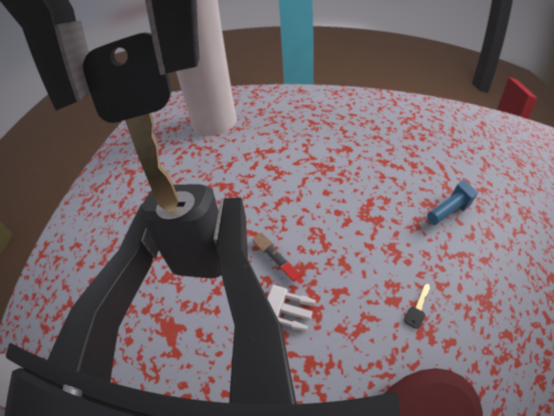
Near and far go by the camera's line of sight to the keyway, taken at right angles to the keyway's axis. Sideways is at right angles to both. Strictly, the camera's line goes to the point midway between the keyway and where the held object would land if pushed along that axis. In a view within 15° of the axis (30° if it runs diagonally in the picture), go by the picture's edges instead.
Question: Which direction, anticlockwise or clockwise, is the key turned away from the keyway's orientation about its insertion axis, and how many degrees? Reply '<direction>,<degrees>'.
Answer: anticlockwise,16
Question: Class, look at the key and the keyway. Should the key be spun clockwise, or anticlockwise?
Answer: clockwise
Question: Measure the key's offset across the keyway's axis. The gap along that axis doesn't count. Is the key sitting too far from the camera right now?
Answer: No
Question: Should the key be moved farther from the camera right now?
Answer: Yes
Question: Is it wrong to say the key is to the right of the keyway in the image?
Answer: Yes
